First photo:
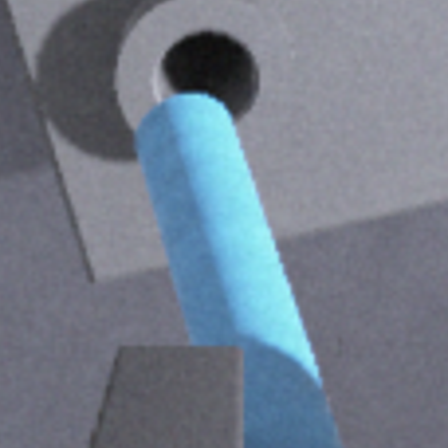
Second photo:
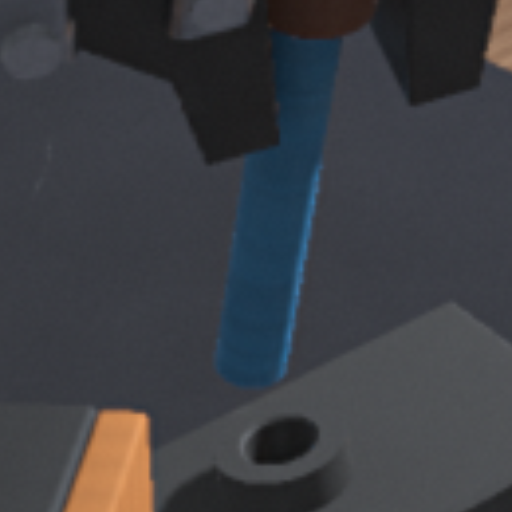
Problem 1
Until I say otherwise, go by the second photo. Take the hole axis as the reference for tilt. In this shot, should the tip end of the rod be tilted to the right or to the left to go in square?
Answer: It should be tilted to the right.

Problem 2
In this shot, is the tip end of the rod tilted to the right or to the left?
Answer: It's tilted to the left.

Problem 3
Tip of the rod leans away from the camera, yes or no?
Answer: Yes

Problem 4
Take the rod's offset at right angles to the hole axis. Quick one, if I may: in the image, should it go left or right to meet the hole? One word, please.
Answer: right
